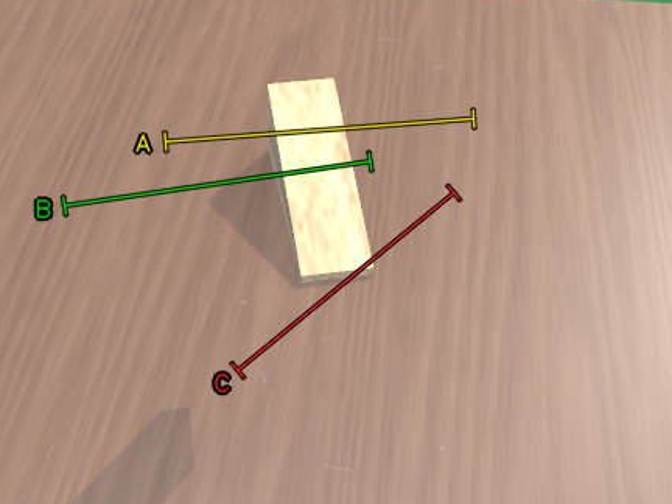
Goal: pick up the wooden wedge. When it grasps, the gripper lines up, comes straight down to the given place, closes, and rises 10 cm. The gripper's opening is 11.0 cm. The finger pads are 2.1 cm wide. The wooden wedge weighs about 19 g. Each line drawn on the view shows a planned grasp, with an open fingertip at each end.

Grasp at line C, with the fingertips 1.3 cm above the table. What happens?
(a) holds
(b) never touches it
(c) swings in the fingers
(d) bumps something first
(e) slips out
b
